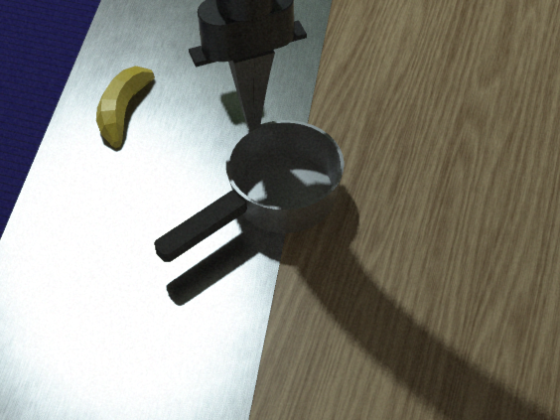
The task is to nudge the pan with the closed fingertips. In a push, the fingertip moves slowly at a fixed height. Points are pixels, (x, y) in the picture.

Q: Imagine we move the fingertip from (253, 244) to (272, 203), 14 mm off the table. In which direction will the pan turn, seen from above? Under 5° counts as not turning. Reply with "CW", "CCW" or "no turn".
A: no turn

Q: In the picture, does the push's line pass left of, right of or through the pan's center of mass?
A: Through it

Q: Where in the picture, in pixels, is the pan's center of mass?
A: (279, 185)
